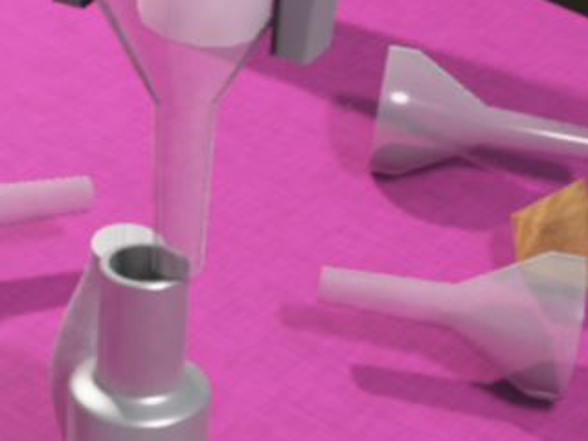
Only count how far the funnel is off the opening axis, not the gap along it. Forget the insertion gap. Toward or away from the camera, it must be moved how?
Away from the camera
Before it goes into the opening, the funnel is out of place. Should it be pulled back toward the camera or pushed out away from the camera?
Pushed out
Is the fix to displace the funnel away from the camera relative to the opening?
Yes
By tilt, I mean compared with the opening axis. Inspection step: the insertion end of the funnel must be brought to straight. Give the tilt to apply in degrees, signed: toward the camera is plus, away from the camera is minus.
-3°
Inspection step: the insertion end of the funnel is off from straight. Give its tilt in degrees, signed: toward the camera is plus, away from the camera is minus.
3°
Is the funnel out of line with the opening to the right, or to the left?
right
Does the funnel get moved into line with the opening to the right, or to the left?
left
